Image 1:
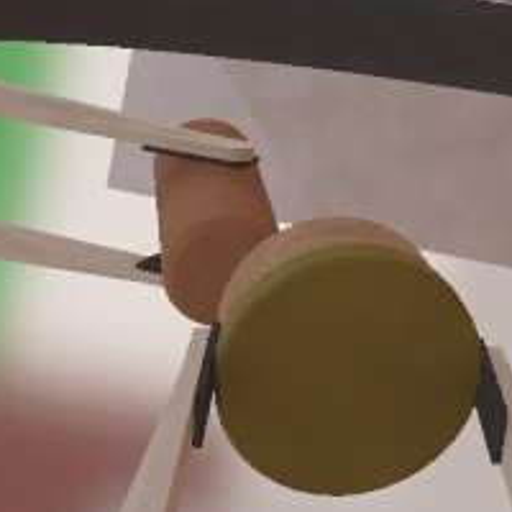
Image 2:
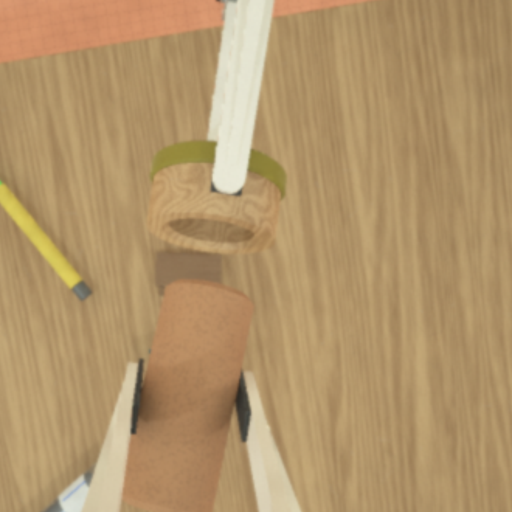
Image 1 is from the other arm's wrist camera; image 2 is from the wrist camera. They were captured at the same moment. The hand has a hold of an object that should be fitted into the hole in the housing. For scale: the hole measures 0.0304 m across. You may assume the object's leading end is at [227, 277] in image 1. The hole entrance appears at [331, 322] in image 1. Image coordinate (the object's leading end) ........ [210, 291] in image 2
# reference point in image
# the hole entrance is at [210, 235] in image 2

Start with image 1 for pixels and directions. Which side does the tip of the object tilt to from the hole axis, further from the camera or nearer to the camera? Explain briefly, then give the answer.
Tip at [227, 277]
50 mm back along its center line: [209, 186]
If it were straight, that would be at [217, 201]
The difference has a component of 16.4 px nearer to the camera
At about 3.58 px/mm, that's 16.4 / 3.58 = 4.6 mm
Its back end leans asin(4.6 / 50) = 5° that way, so its tip points further from the camera
=> further
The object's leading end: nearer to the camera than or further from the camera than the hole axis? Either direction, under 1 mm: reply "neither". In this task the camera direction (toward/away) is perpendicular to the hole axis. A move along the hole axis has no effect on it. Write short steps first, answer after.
Image 1: tip at [227, 277], hole at [331, 322]
Image 2: tip at [210, 291], hole at [210, 235]
Let g be the gap along the axis, d the offset away from image 1's camera, and s the offset to the right in image 1
s ≈ -18.7 mm
In image 1 it looks 16.8 mm out along the axis: 0.47 g - 0.88 d - 0.09 s = 16.8
In image 2 it looks 17.3 mm out along the axis: 0.96 g + 0.1 d + 0.27 s = 17.3
Solving: g = 23.7 mm, d = -4.5 mm
=> nearer
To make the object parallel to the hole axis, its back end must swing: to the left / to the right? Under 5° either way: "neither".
neither
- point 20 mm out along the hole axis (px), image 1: [317, 281]
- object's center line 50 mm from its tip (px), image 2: [175, 453]
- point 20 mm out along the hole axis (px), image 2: [202, 290]
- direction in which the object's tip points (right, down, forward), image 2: [0.21, -0.95, 0.21]
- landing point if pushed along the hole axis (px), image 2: [220, 218]
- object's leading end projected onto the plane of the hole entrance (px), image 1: [234, 326]
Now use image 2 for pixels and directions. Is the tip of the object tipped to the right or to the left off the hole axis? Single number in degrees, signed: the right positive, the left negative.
4
